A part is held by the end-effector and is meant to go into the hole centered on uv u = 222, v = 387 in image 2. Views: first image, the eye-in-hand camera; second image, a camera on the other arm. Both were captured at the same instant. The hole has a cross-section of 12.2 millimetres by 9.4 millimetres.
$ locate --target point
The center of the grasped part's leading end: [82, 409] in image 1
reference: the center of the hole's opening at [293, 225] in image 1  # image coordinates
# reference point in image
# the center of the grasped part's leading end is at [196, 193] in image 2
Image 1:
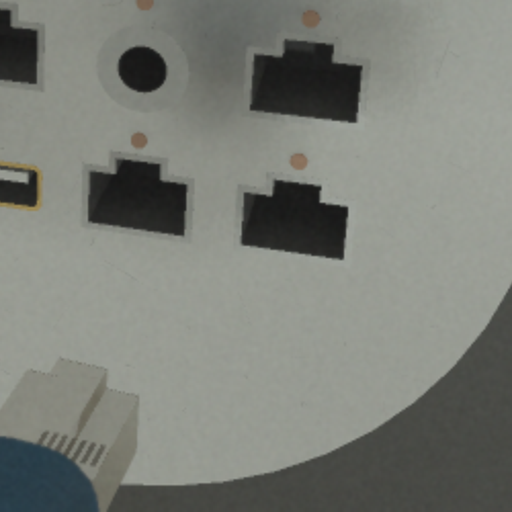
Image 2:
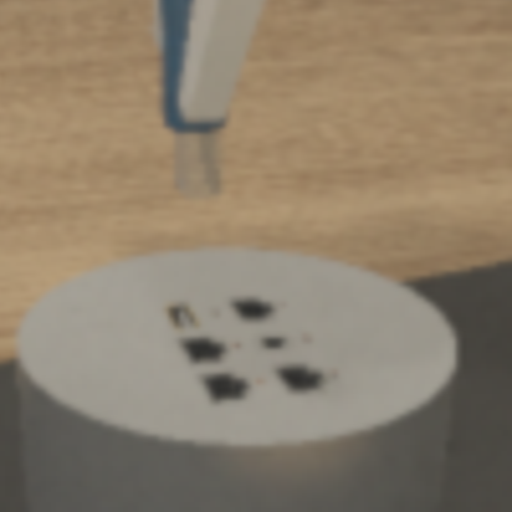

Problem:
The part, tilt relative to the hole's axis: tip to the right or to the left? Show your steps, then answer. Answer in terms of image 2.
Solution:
Tip at [196, 193]
30 mm back along its center line: [193, 58]
If it were straight, that would be at [197, 61]
The difference has a component of 3.8 px to the left
At about 4.68 px/mm, that's 3.8 / 4.68 = 0.8 mm
Its rear end leans asin(0.8 / 30) = 2° that way, so its tip points to the right
Answer: Right
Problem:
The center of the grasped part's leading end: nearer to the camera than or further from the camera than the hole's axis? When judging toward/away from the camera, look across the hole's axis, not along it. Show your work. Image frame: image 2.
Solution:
Image 2: tip at [196, 193], hole at [222, 387]
Image 1: tip at [82, 409], hole at [293, 225]
Let g be the gap along the axis, d the offset away from image 2's camera, and s the offset to the right in image 2
s ≈ -6.6 mm
In image 2 it looks 42.6 mm out along the axis: 0.88 g + 0.47 d + 0.01 s = 42.6
In image 1 it looks -15.4 mm across the axis (right is positive): -0.99 d + 0.13 s = -15.4
Solving: g = 40.6 mm, d = 14.7 mm
Answer: Further
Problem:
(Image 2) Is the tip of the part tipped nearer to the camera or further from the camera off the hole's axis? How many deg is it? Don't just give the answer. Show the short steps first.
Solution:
If it were straight, the part would be seen about 70° from end-on
It's seen about 75° from end-on
Its rear end leans 75 - 70 = 5° further from the camera, so its tip points nearer to the camera
Answer: Nearer, 5°
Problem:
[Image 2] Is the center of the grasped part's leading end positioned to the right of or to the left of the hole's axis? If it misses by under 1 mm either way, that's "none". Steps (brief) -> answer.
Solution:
Tip at [196, 193], hole at [222, 387]
Gap along the axis ≈ 40.5 mm
Pushed straight in, it lands at [194, 356]
Its miss has a component of 28.8 px to the left
Scale that way ≈ 4.38 px/mm
Offset = 28.8 / 4.38 = 6.6 mm
Answer: Left
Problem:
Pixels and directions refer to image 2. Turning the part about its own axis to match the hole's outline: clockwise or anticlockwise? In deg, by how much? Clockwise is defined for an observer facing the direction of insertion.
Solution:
0°
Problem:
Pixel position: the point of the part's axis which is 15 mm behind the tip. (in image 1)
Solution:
[29, 498]
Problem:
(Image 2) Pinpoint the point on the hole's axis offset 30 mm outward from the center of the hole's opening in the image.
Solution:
[225, 263]
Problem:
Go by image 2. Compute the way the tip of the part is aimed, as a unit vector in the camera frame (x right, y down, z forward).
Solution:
[0.03, 0.93, 0.38]
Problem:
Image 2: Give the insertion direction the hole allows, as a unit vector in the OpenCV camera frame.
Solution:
[0.00, 0.89, 0.45]
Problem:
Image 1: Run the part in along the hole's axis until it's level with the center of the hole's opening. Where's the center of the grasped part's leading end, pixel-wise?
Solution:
[160, 224]
